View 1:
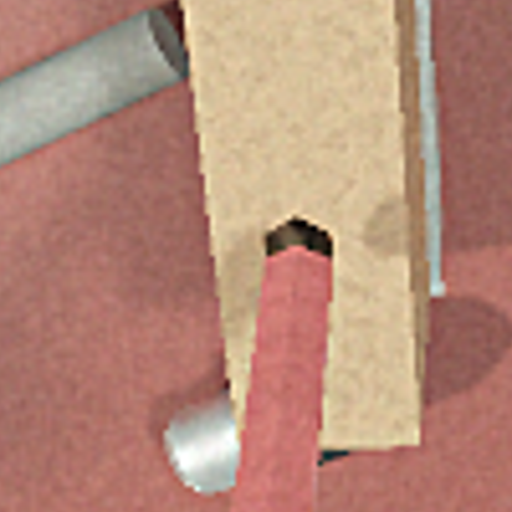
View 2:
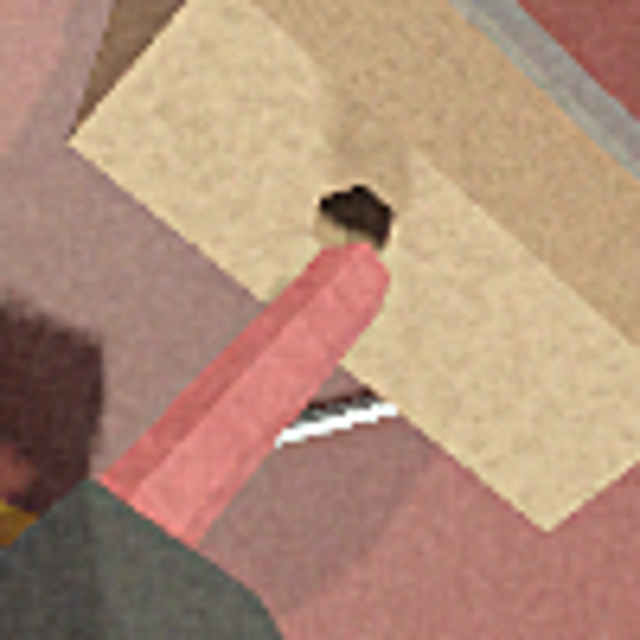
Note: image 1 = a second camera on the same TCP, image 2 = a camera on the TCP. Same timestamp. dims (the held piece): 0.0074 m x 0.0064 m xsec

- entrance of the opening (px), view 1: (299, 251)
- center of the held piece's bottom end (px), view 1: (299, 273)
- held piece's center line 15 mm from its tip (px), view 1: (287, 386)
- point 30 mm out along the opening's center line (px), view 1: (259, 396)
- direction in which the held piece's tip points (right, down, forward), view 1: [-0.04, -0.70, 0.72]
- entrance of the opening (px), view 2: (352, 224)
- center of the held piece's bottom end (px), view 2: (351, 280)
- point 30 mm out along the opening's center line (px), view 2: (343, 409)
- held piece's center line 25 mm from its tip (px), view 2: (267, 376)
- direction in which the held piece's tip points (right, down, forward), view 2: [0.33, -0.48, 0.81]
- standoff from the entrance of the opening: 7.6 mm
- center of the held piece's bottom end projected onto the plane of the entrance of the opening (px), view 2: (353, 238)
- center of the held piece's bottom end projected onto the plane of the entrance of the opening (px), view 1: (307, 242)
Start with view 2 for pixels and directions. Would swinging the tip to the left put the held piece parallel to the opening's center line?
yes
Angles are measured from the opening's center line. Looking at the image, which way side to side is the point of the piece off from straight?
Right
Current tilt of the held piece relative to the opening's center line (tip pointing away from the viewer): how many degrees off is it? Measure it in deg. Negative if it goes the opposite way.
11.8
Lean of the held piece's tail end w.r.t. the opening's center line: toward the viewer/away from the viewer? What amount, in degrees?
11.8° toward
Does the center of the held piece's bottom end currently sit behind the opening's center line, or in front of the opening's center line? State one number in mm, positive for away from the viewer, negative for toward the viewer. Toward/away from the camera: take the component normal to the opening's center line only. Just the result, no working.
1.4
